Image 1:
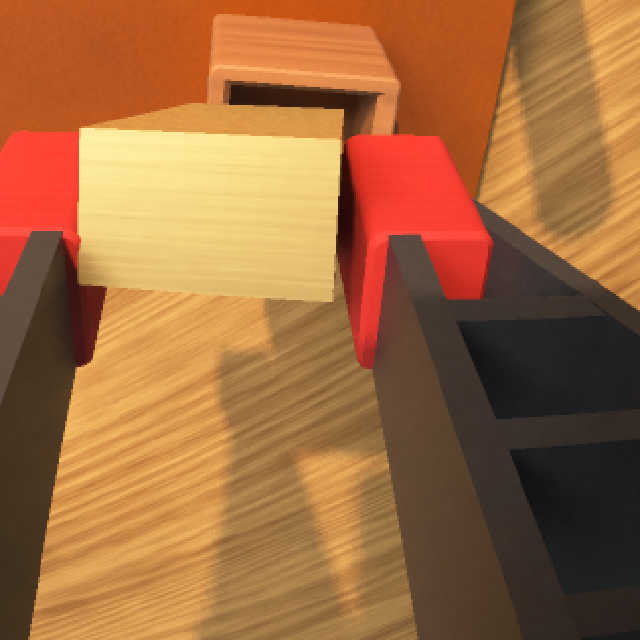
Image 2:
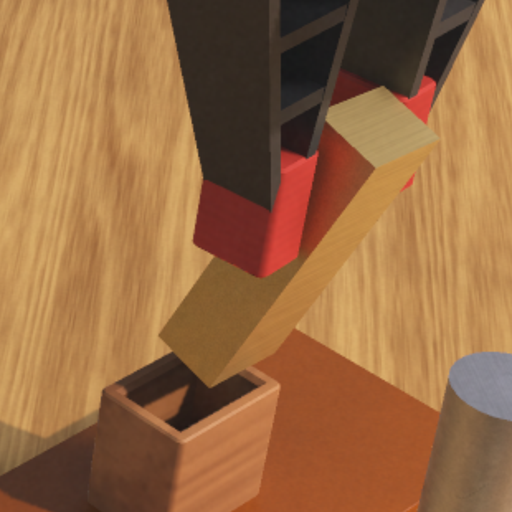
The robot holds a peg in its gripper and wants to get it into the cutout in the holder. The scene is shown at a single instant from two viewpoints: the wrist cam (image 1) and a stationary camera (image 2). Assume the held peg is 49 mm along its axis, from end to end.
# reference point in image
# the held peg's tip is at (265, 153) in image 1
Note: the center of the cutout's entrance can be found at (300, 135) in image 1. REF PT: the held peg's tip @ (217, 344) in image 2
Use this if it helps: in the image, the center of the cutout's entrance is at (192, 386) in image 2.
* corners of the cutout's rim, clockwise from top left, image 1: (230, 86), (378, 98), (365, 180), (223, 170)
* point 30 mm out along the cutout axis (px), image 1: (320, 254)
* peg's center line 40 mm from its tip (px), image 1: (221, 197)
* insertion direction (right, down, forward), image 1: [-0.01, -0.42, 0.91]
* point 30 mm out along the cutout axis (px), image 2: (218, 231)
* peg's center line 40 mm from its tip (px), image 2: (347, 169)
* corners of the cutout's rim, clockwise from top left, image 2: (123, 391), (203, 347), (259, 382), (180, 427)
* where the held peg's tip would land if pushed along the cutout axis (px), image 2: (211, 375)
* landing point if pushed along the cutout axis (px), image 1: (263, 132)
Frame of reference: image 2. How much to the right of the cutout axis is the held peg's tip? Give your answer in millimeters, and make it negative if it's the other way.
3
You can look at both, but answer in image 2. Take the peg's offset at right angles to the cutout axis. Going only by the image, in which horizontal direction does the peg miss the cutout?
Rightward
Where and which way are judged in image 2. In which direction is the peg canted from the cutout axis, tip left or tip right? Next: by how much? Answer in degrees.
left, 21.3°
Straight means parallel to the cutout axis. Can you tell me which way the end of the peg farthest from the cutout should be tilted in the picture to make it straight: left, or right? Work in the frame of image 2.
Left
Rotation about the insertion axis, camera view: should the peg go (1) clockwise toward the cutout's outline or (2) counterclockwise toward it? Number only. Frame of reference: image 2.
1
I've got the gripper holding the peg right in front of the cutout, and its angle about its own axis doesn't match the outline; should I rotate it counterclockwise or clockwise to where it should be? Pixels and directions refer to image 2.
Rotate it 4.0° clockwise.
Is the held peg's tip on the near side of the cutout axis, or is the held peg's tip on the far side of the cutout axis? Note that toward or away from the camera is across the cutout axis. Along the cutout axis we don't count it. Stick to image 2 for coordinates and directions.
far side
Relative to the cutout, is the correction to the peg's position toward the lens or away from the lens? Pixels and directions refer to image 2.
Toward the lens
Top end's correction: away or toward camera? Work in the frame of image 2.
away
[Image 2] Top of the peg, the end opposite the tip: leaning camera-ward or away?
Camera-ward
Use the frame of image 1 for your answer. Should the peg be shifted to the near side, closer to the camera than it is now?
No
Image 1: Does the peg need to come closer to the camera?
No.
